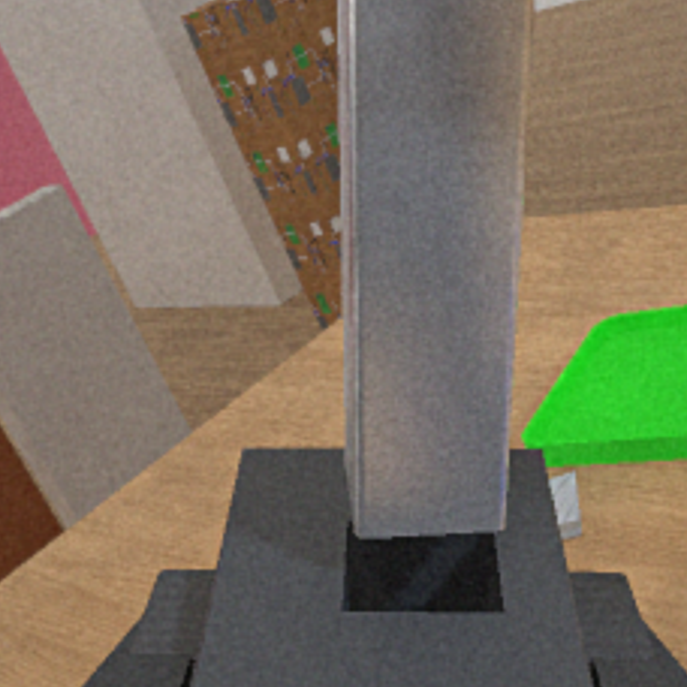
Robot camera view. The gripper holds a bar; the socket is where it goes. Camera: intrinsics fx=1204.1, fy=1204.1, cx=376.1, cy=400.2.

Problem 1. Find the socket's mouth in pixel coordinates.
[421, 564]

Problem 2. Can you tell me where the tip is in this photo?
[421, 493]

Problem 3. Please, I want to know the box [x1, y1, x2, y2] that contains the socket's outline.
[341, 520, 504, 612]

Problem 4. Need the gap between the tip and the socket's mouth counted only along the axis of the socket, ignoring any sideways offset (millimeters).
6 mm

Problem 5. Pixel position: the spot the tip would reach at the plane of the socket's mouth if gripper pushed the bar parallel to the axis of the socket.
[421, 538]

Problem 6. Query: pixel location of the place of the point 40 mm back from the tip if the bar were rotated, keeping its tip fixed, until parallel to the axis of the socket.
[428, 109]

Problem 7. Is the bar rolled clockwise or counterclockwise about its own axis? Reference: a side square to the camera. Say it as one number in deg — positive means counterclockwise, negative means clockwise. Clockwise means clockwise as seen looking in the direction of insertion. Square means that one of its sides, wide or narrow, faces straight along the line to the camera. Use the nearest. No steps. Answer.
7.8

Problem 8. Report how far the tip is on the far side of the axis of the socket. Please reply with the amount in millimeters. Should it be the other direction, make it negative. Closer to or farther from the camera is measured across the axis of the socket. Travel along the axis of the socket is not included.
5

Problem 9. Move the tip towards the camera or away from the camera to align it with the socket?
towards

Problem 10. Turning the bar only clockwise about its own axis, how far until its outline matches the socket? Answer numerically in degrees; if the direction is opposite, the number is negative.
6.2

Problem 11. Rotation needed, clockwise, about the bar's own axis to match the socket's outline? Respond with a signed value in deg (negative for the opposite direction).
6.2

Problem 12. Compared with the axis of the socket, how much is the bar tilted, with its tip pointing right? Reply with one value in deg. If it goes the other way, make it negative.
0.0
